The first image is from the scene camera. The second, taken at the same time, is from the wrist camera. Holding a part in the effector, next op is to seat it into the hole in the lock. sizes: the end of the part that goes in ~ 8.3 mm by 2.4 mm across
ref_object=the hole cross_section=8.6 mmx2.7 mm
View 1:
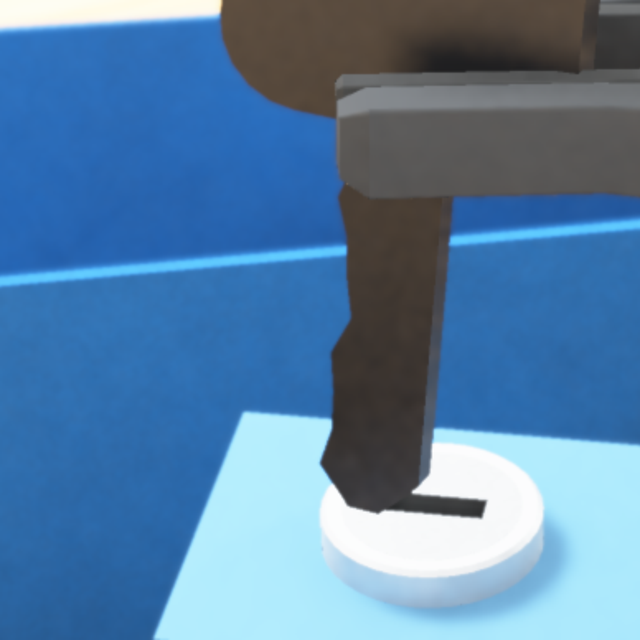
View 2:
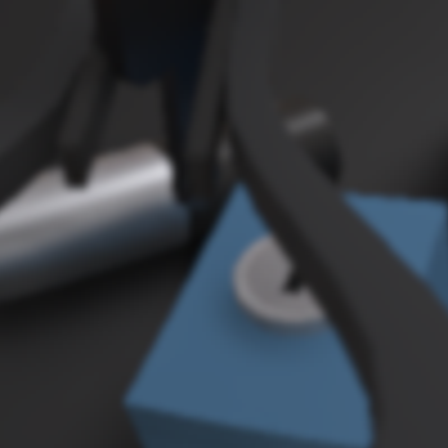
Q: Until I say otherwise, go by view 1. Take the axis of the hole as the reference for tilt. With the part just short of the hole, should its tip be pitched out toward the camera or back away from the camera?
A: Back away from the camera
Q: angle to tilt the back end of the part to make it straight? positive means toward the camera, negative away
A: +8°
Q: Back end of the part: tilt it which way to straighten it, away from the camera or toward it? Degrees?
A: Toward the camera, 8°
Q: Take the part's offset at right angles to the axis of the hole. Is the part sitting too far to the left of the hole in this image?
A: Yes
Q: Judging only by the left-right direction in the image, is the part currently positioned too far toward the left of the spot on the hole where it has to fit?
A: Yes
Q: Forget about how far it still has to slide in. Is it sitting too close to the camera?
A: Yes
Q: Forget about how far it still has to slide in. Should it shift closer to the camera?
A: No
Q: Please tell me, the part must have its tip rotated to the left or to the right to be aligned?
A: To the right.
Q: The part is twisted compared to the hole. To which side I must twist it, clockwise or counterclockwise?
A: Counterclockwise
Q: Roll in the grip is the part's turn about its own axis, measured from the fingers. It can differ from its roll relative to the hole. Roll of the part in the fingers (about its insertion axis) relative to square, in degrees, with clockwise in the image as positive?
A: 25°
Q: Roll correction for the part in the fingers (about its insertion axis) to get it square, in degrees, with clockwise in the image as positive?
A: -25°
